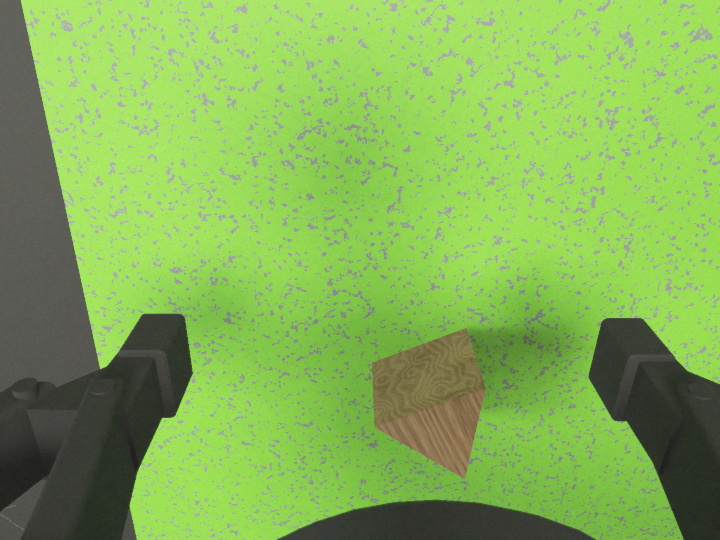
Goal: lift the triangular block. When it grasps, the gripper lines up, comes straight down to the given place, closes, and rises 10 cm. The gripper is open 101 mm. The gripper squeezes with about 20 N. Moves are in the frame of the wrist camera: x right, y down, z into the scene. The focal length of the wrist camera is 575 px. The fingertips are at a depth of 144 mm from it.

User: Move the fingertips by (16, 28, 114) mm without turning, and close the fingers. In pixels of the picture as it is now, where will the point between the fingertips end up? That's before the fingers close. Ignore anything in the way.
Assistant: (413, 376)

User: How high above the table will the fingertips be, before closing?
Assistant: 9 mm

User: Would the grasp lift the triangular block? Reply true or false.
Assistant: true
